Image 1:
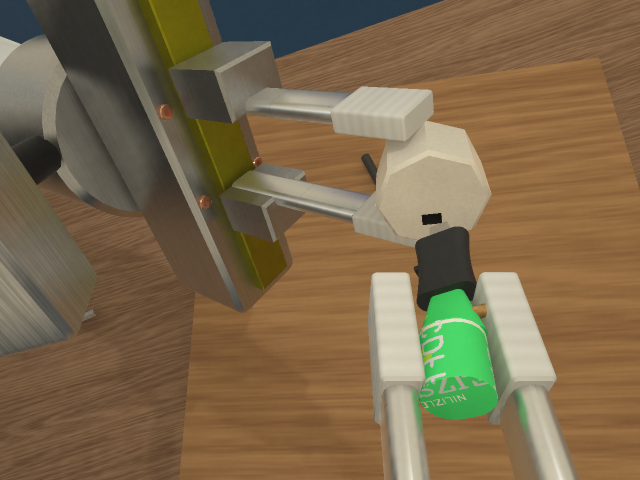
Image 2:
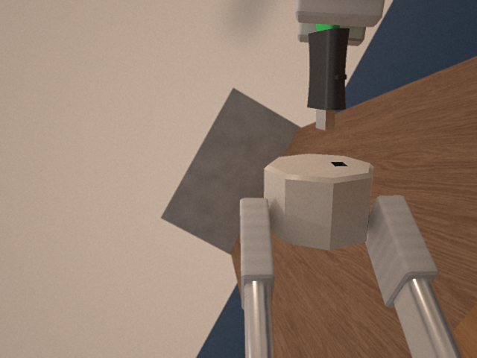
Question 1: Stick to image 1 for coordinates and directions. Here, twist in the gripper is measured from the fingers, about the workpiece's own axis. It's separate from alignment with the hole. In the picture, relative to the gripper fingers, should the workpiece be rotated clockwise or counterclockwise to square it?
It should be rotated clockwise.

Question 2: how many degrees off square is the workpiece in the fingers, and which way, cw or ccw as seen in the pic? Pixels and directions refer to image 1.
30° ccw

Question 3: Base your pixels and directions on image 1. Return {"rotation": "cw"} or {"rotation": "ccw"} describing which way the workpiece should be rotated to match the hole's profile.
{"rotation": "cw"}

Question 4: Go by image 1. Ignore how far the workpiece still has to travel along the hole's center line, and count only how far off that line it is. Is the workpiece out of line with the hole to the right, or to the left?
right

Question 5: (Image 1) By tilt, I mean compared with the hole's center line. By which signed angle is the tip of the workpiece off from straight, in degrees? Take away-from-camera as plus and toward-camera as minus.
+2°

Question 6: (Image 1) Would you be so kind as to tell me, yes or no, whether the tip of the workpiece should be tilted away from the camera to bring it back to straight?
No

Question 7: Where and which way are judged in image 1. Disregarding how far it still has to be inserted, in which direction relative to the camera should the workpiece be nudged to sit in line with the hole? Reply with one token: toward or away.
away

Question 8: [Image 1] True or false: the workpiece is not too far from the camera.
True

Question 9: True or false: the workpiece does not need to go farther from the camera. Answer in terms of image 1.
False
